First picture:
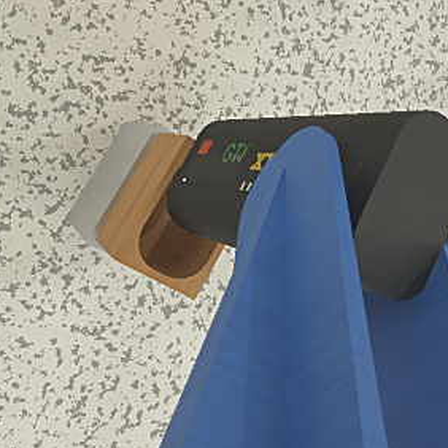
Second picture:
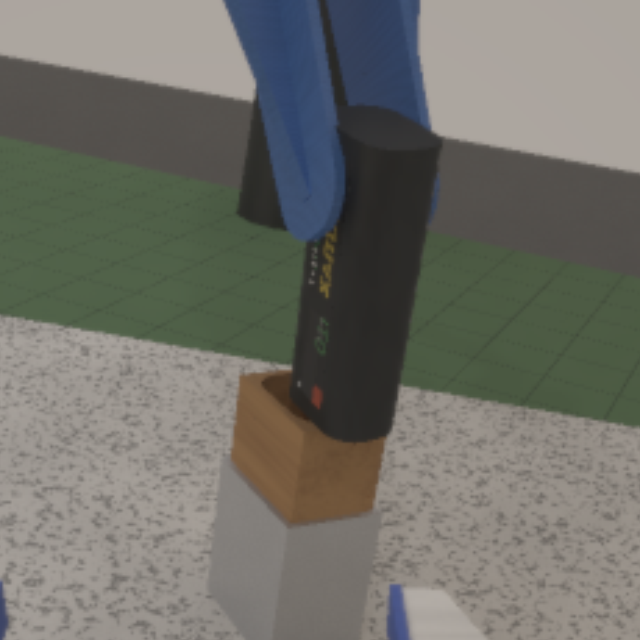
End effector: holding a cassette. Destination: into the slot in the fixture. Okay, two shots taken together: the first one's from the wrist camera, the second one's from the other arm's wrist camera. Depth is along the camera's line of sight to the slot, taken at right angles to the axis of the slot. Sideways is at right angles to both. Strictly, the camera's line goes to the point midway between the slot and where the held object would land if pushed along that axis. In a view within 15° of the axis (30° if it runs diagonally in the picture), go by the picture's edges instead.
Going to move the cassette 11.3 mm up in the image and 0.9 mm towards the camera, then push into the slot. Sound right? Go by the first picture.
No. That move goes the wrong way. Tilt the cassette's tail end 4° down in the image and 5° towards the camera, pivoting on its tip. Move the cassette 11.3 mm down in the image and 0.9 mm towards the camera. Then guide it straight in.
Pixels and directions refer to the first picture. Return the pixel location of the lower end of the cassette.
(213, 178)
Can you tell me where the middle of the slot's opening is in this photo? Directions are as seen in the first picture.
(191, 219)
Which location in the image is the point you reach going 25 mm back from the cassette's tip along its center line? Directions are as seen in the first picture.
(268, 185)
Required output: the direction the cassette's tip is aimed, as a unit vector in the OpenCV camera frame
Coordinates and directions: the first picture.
[-0.54, -0.05, 0.84]
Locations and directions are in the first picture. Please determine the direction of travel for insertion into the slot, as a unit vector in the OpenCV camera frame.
[-0.44, -0.09, 0.89]
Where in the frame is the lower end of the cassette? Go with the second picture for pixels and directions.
(339, 409)
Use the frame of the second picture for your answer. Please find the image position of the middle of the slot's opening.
(312, 397)
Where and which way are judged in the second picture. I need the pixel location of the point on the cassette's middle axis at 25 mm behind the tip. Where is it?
(353, 314)
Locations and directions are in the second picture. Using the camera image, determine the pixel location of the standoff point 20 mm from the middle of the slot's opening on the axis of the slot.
(323, 320)
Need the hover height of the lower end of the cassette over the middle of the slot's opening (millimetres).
1.7 mm
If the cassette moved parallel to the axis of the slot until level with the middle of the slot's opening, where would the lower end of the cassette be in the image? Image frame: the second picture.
(338, 416)
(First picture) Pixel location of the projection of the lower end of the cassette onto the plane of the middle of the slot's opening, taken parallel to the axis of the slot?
(211, 177)
